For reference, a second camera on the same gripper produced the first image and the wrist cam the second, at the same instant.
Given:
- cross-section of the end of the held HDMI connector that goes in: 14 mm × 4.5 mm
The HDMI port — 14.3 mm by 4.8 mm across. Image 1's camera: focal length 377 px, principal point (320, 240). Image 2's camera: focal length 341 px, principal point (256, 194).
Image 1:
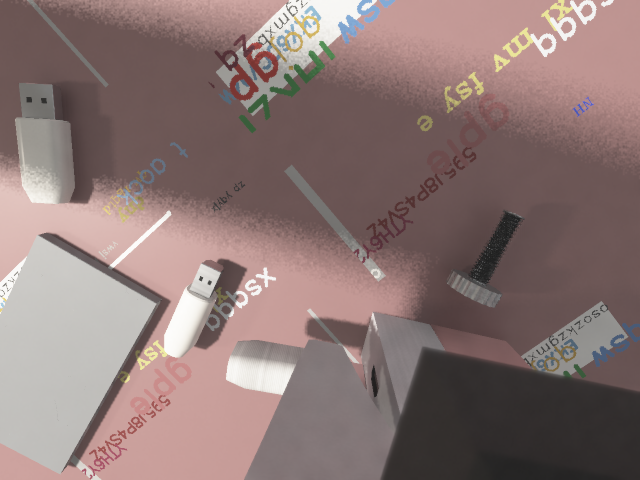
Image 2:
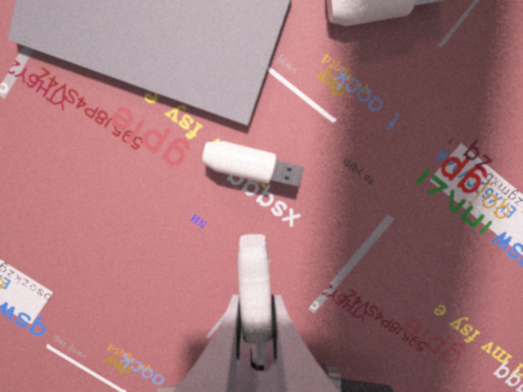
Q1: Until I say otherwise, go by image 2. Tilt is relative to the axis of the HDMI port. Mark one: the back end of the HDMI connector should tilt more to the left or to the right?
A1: right
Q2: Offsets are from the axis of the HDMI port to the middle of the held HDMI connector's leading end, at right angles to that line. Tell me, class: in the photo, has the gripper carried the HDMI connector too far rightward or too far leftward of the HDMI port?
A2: It has carried it too far rightward.
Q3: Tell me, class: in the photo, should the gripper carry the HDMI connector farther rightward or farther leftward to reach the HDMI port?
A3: It should carry it farther leftward.
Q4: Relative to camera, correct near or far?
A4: Far
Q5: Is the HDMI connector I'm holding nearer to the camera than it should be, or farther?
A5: It's nearer than it should be.
